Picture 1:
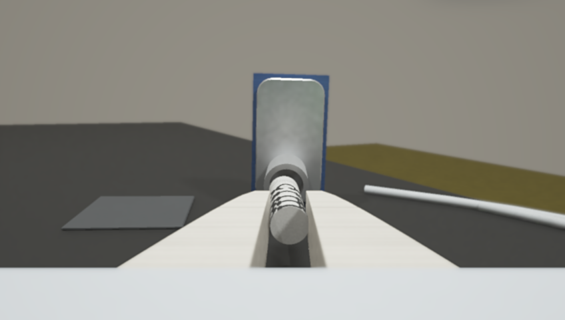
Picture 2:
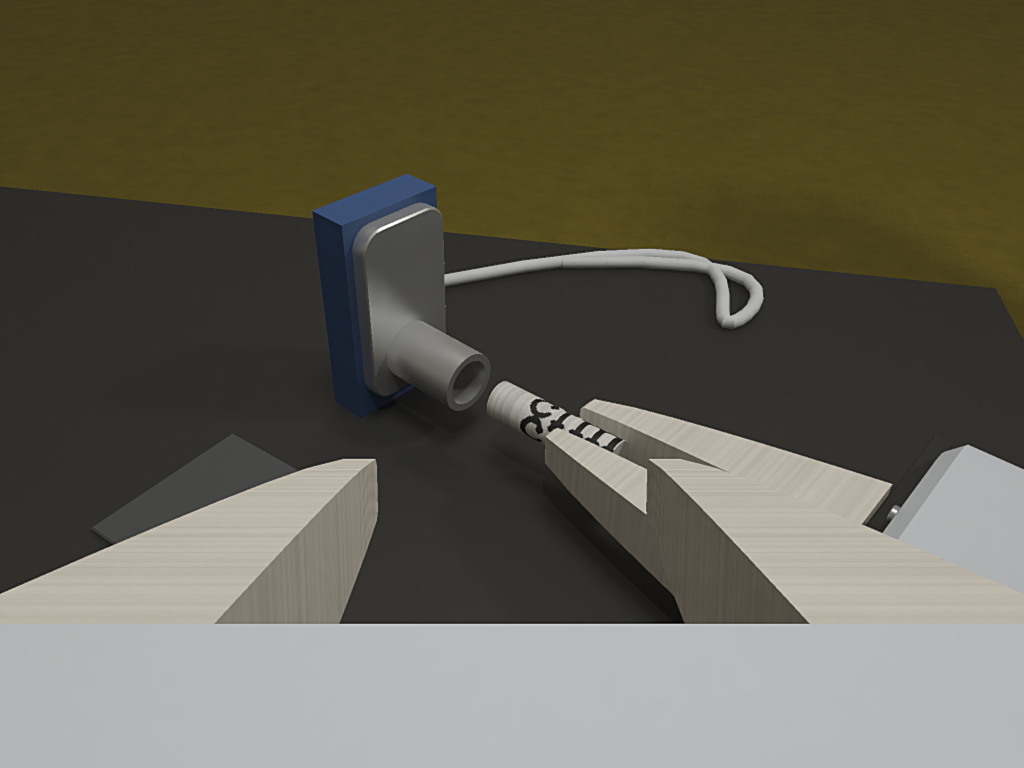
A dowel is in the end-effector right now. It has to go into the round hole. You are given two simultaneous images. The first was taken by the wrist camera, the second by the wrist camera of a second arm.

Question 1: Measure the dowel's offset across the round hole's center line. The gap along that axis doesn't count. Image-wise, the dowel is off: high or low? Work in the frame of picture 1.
High
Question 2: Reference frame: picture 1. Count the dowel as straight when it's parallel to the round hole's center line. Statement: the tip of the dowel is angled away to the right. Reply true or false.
false
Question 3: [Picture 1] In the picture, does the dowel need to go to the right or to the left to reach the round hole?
It needs to go to the right.
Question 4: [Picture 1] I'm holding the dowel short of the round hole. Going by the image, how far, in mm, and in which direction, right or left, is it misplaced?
1.1 mm, left
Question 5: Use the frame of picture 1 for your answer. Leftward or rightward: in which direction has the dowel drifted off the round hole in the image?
Leftward
